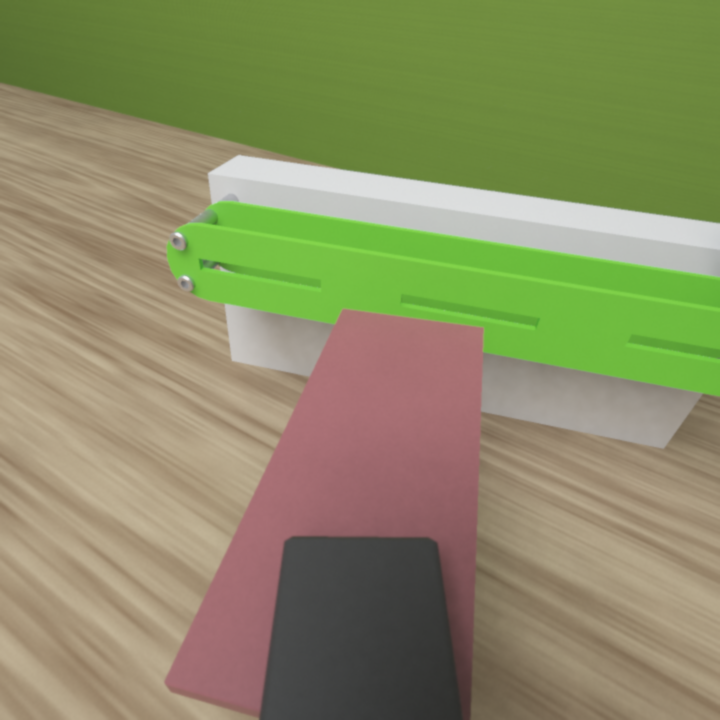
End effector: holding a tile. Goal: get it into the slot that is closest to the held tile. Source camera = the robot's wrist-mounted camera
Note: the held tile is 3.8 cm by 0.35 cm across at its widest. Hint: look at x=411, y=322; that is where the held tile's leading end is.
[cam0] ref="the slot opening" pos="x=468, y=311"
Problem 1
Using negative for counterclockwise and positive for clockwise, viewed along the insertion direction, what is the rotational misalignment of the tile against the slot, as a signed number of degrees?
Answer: -3°
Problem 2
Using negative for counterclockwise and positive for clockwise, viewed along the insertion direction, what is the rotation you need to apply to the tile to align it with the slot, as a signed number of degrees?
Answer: +3°
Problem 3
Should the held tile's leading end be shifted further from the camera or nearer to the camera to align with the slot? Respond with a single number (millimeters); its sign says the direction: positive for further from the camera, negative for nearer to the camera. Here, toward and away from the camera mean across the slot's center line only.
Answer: +0.6
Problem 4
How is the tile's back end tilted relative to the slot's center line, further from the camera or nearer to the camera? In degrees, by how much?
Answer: 1° further
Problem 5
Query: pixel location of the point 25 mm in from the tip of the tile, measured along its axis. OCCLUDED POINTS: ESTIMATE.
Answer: x=395, y=382
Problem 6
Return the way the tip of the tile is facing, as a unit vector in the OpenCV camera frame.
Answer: [0.22, -0.61, 0.76]
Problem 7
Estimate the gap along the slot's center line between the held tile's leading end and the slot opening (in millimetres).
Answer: 10.7
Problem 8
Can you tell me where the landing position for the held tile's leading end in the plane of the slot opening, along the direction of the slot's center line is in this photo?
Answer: x=416, y=302
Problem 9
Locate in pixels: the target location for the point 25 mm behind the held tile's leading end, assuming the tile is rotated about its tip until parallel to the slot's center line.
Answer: x=396, y=380
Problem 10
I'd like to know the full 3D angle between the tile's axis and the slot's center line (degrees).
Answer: 1
